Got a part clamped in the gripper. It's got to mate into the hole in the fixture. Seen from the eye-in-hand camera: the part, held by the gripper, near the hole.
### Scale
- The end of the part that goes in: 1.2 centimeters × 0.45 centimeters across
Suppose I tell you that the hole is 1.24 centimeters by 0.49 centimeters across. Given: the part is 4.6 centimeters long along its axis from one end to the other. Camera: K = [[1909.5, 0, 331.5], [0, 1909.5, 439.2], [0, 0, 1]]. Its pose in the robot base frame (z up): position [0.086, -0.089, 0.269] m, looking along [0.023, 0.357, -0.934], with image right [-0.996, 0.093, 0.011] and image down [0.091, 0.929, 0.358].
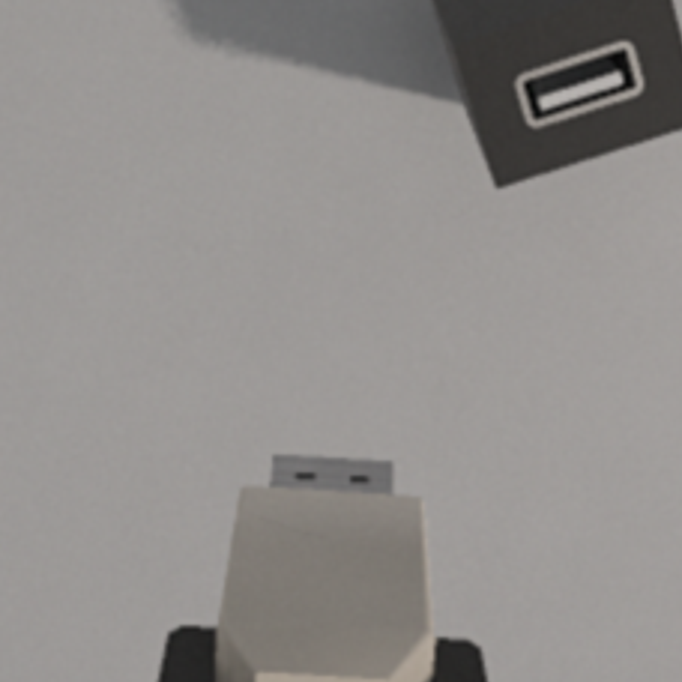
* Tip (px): (331, 477)
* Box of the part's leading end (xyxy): [270, 452, 393, 501]
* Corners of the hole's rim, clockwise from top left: (521, 81), (626, 46), (637, 87), (533, 121)
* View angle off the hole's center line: 13.1°
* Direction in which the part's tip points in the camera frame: [0.02, -0.36, 0.93]
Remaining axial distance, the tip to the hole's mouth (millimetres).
Can't tell exactly from nearly end-on: probably 22 to 46 mm. A look from the side would settle it.
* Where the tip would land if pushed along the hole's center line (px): (328, 351)
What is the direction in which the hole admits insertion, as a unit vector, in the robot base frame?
[0.00, 0.00, -1.00]
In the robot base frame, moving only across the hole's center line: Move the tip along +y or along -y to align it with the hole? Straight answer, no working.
-y
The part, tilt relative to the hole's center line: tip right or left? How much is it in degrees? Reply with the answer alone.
Right, 1.5°
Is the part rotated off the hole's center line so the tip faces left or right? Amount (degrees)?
Right, 1.5°
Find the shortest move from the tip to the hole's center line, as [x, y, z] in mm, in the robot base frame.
[-31.6, -29.1, 0.0]
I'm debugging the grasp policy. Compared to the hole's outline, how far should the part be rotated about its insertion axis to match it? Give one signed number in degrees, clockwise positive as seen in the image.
-21.6°
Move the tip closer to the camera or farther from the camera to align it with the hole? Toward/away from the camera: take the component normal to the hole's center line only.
Closer
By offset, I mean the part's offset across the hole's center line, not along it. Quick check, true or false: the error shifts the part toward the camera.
False
